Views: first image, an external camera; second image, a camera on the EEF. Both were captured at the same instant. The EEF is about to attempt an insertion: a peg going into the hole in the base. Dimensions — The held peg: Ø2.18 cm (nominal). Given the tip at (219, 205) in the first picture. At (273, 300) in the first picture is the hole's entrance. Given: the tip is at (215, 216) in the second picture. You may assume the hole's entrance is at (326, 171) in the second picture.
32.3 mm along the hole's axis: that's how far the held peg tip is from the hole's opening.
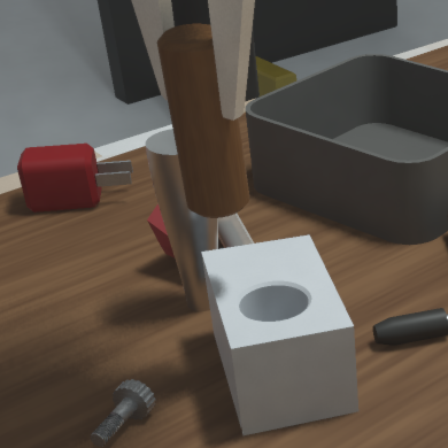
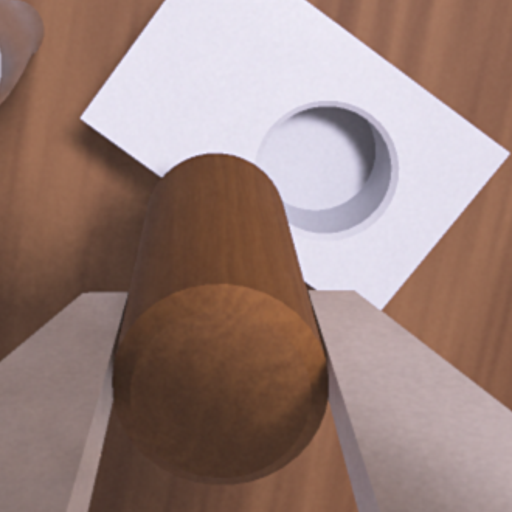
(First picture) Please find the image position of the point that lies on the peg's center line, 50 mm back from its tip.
(196, 68)

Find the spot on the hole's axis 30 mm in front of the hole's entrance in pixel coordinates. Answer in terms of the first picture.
(265, 227)

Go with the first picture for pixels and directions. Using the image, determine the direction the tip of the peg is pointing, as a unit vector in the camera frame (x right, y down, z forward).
[0.01, 0.80, 0.60]

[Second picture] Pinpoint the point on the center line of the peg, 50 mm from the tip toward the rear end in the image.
(218, 347)

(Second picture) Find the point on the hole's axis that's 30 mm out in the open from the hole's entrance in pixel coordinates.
(347, 210)

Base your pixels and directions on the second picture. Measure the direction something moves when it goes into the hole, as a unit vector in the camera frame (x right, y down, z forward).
[0.05, -0.17, 0.98]

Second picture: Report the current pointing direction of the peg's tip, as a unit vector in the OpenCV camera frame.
[0.05, -0.21, 0.98]

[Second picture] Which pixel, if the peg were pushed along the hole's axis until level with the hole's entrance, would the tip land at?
(214, 174)

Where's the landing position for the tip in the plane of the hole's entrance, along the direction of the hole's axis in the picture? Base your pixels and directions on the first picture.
(229, 283)

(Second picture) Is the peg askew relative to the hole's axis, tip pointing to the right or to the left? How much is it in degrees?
0°

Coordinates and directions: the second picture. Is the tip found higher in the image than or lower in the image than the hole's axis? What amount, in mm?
lower, 0.7 mm

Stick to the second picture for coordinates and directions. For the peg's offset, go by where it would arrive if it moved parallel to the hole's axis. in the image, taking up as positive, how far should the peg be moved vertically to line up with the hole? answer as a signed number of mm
+0.7 mm

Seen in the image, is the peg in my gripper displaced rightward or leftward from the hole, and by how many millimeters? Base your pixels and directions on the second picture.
Leftward, 21.0 mm

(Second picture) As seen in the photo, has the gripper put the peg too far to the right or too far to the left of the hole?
It has put it too far to the left.

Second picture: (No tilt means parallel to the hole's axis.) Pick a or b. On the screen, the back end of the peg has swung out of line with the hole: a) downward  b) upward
a

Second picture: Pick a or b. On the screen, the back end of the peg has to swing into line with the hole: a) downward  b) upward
b
